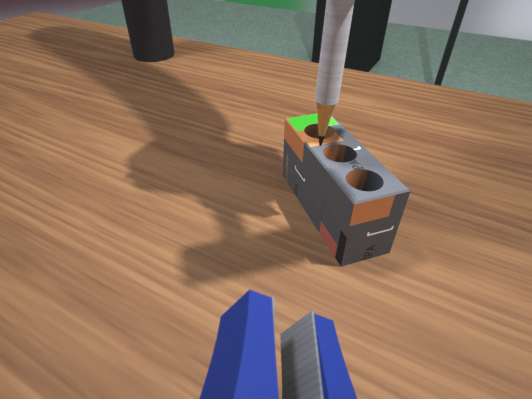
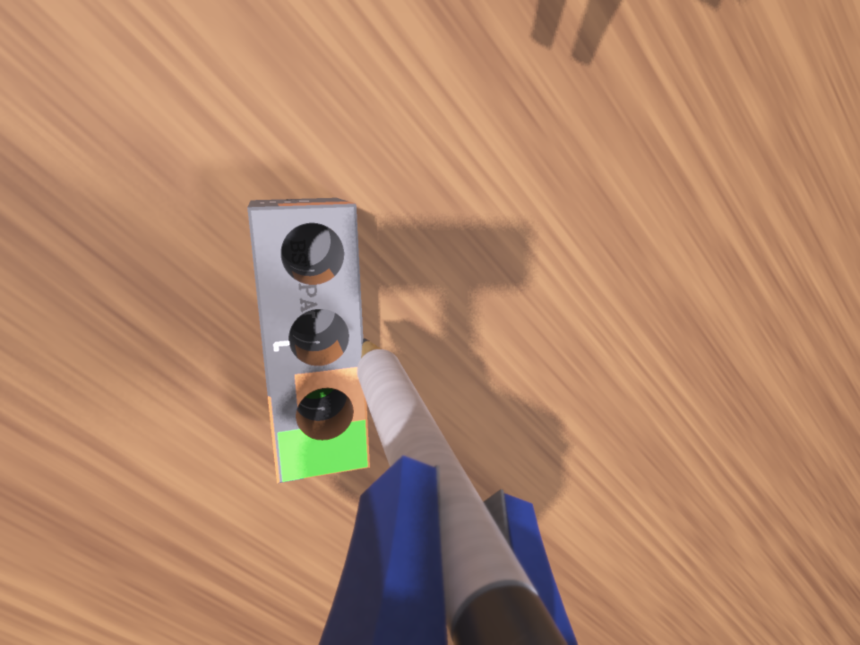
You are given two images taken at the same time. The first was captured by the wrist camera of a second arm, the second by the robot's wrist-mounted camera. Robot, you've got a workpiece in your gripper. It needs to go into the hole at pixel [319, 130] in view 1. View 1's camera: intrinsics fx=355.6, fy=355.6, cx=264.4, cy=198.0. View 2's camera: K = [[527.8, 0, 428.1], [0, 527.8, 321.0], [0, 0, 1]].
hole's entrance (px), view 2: [325, 414]
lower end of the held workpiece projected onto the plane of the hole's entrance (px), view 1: [318, 157]
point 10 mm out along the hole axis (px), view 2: [328, 426]
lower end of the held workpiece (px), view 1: [320, 145]
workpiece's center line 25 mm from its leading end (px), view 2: [377, 366]
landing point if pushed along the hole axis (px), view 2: [360, 333]
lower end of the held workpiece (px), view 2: [364, 339]
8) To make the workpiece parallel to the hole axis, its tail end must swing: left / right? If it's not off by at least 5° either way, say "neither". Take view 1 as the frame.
neither
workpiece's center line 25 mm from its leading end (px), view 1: [325, 105]
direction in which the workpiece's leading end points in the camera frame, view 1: [-0.03, 0.79, 0.62]
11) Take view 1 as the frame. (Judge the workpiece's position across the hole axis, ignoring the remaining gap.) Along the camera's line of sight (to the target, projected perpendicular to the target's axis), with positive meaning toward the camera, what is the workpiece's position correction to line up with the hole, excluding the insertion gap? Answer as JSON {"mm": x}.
{"mm": -32.3}
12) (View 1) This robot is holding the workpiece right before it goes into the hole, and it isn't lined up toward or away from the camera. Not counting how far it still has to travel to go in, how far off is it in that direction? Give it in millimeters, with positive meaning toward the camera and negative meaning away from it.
+32.3 mm
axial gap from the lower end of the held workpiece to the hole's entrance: 8.4 mm
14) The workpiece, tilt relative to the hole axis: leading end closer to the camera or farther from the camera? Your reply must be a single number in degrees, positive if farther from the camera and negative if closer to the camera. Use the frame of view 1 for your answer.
-2
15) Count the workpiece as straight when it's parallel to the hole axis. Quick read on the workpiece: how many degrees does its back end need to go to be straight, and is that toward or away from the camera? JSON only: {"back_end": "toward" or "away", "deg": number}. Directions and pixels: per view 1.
{"back_end": "toward", "deg": 2}
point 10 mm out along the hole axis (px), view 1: [321, 117]
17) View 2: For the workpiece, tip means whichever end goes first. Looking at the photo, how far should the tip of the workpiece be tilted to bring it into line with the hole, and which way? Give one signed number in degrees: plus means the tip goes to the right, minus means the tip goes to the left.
-2°
